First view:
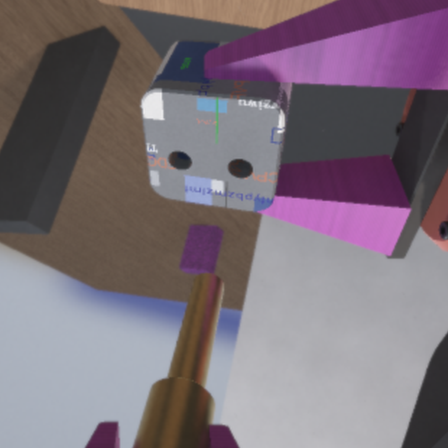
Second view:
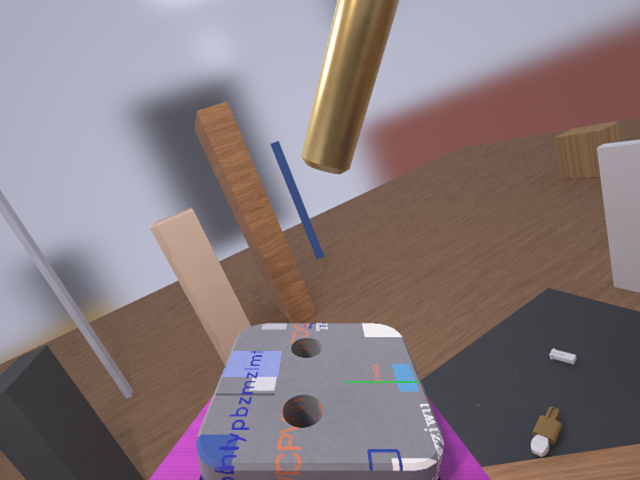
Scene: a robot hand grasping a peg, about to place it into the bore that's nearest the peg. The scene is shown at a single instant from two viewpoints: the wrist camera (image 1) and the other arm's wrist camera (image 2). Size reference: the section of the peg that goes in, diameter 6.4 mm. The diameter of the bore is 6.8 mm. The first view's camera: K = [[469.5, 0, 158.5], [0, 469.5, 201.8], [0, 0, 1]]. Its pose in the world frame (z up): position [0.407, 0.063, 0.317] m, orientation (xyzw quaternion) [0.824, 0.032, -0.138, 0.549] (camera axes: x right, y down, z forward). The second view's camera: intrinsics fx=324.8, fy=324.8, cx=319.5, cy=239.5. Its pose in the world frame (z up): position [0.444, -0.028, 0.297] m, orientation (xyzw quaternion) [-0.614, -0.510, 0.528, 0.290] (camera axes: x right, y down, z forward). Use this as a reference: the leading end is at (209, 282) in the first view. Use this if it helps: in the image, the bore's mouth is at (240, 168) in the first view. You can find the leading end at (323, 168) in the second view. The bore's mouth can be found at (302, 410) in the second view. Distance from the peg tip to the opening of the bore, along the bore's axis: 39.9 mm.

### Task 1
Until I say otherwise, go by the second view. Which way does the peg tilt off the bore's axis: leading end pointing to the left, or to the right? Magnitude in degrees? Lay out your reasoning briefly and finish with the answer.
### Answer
Leading end at (323, 168)
10 mm back along its center line: (345, 85)
If it were straight, that would be at (324, 82)
The difference has a component of 21.4 px to the right
At about 8.46 px/mm, that's 21.4 / 8.46 = 2.5 mm
Its tail end leans asin(2.5 / 10) = 14° that way, so its leading end points to the left
Final answer: left, 14°
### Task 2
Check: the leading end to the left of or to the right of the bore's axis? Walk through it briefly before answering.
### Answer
Leading end at (323, 168), bore at (302, 410)
Gap along the axis ≈ 39.9 mm
Pushed straight in, it lands at (322, 410)
Its miss has a component of 20.0 px to the right
Scale that way ≈ 5.96 px/mm
Offset = 20.0 / 5.96 = 3.4 mm
Final answer: right
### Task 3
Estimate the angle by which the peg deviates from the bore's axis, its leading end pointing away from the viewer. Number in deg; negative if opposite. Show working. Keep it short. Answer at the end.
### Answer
If it were straight, the peg would be seen about 84° from end-on
It's seen about 81° from end-on
Its tail end leans 84 - 81 = 3° toward the viewer, so its leading end points away from the viewer
Final answer: 3
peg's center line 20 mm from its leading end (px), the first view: (191, 358)
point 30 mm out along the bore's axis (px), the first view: (218, 255)
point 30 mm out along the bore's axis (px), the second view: (299, 241)
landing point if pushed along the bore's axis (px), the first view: (241, 159)
